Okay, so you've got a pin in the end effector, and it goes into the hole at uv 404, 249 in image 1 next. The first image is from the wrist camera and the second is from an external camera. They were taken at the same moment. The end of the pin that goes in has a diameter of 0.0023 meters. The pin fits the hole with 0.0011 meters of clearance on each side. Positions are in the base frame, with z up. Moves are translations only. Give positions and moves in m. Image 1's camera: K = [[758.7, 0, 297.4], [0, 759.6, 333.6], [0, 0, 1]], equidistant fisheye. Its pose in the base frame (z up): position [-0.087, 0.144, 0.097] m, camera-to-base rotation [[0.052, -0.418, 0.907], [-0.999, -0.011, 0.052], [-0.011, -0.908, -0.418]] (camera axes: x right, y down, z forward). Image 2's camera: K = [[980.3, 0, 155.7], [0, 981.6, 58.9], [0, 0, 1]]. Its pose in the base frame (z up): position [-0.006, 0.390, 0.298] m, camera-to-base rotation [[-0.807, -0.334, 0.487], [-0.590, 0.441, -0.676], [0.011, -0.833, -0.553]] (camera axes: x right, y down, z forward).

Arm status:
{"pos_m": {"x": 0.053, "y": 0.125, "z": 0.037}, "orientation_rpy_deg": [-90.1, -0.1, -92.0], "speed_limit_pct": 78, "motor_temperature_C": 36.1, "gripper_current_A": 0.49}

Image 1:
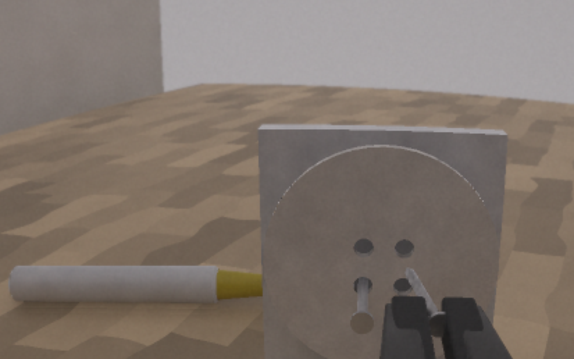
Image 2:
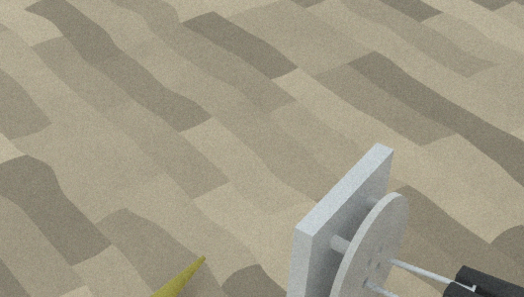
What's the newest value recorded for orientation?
[-90.1, -0.1, -92.0]
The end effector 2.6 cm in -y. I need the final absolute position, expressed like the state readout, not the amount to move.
{"x": 0.053, "y": 0.099, "z": 0.037}
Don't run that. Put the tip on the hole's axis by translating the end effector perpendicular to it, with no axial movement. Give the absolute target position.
{"x": 0.053, "y": 0.126, "z": 0.041}
